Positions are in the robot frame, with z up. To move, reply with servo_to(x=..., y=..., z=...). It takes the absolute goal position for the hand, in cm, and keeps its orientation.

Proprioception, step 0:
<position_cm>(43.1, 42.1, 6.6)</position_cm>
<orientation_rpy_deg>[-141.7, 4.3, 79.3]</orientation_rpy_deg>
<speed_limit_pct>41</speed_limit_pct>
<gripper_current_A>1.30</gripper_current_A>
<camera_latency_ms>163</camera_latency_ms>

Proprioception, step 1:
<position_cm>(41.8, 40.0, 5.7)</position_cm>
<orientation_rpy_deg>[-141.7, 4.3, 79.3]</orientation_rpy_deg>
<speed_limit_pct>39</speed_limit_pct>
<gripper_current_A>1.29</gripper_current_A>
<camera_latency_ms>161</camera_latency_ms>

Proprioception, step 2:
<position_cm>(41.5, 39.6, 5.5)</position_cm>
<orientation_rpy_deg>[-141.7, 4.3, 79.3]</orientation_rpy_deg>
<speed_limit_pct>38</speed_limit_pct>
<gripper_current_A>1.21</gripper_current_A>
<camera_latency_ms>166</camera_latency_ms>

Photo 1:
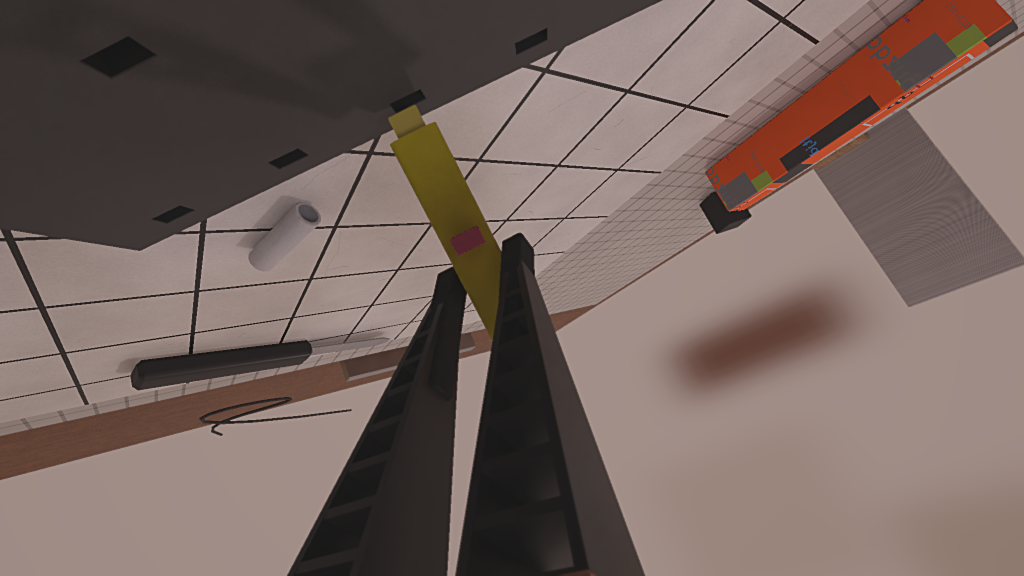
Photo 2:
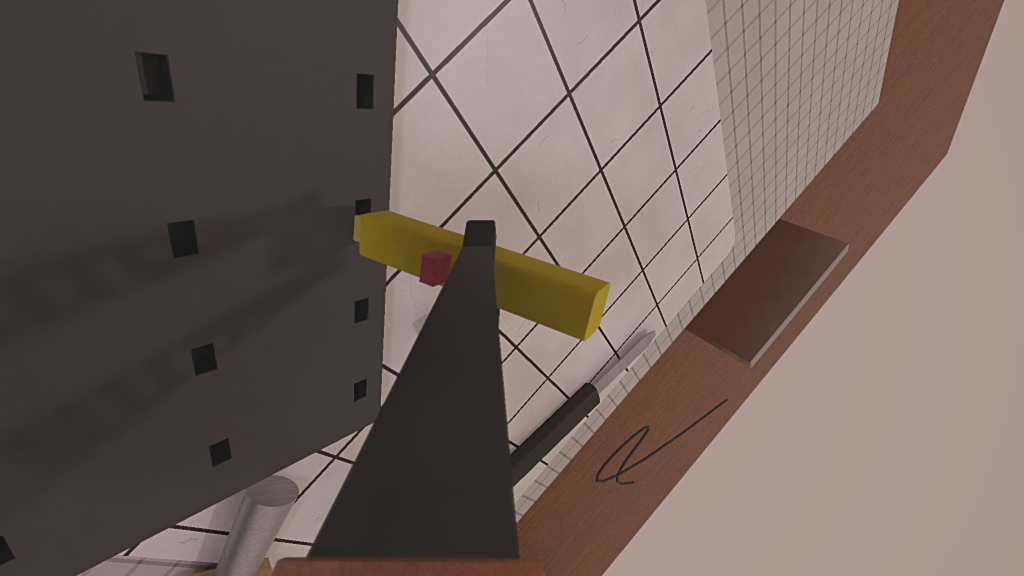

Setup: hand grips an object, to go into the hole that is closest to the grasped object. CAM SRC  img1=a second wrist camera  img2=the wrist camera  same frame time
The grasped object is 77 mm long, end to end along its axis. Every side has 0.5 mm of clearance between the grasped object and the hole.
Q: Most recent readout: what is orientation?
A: [-141.7, 4.3, 79.3]
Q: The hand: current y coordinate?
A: 39.6
